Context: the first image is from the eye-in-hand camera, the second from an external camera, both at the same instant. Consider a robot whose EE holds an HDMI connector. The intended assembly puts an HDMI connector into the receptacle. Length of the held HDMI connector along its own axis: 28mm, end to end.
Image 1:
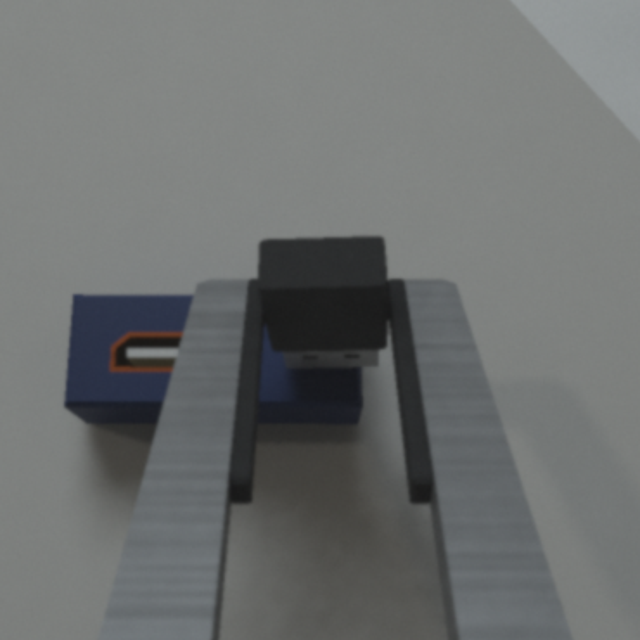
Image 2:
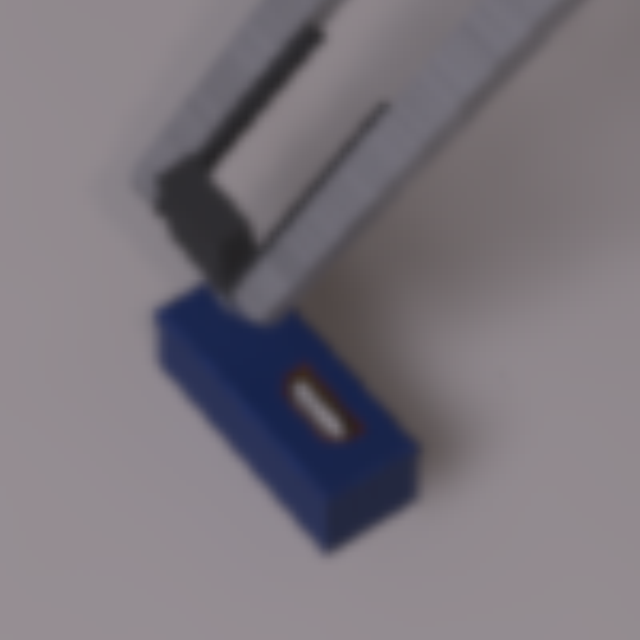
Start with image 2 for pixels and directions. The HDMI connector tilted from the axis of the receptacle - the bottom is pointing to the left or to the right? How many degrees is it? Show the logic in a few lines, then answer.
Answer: Bottom at [225, 286]
20 mm back along its center line: [209, 226]
If it were straight, that would be at [222, 208]
The difference has a component of 13.8 px to the left
At about 6.47 px/mm, that's 13.8 / 6.47 = 2.1 mm
Its upper end leans asin(2.1 / 20) = 6° that way, so its bottom points to the right
Answer: right, 6°
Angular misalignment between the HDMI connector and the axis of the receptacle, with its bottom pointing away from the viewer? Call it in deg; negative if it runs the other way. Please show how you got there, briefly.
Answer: If it were straight, the HDMI connector would be seen about 37° from end-on
It's seen about 29° from end-on
Its upper end leans 37 - 29 = 8° toward the viewer, so its bottom points away from the viewer
Answer: 8
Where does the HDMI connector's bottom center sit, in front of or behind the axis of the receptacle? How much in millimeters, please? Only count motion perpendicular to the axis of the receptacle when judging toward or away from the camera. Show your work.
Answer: Image 2: bottom at [225, 286], receptacle at [319, 406]
Image 1: bottom at [332, 354], receptacle at [162, 351]
Let g be the gap along the axis, d the offset away from image 2's camera, and s the offset to the right in image 2
s ≈ -14.3 mm
In image 2 it looks 19.1 mm out along the axis: 0.58 g + 0.82 d + 0.02 s = 19.1
In image 1 it looks -14.1 mm out along the axis: 0.29 g - 0.89 d - 0.36 s = -14.1
Solving: g = 1.9 mm, d = 22.3 mm
Answer: behind, 22.3 mm
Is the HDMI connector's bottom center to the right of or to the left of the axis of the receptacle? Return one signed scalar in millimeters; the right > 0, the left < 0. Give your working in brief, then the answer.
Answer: Bottom at [225, 286], receptacle at [319, 406]
Gap along the axis ≈ 2.0 mm
Pushed straight in, it lands at [225, 293]
Its miss has a component of 91.0 px to the left
Scale that way ≈ 6.37 px/mm
Offset = 91.0 / 6.37 = 14.3 mm
Answer: -14.3
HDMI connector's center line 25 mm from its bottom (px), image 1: [323, 275]
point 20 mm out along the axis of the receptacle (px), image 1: [139, 314]
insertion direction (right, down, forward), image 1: [0.00, 0.29, 0.96]
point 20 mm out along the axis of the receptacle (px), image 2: [318, 330]
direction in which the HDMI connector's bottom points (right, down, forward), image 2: [0.13, 0.50, 0.86]
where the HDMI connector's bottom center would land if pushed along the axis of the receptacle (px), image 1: [332, 357]
